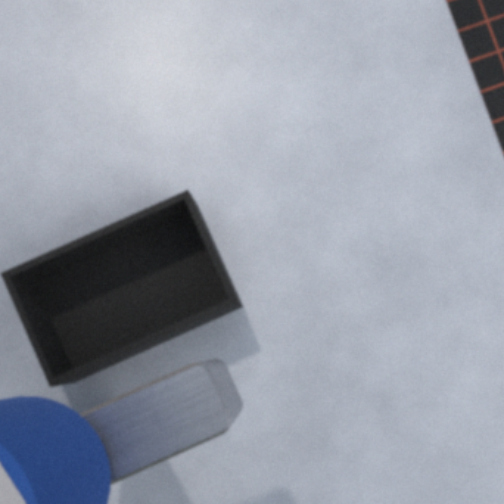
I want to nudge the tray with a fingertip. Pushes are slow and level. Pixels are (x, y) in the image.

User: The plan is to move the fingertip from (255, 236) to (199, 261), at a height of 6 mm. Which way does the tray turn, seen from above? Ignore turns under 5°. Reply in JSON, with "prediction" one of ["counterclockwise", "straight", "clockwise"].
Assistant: {"prediction": "straight"}
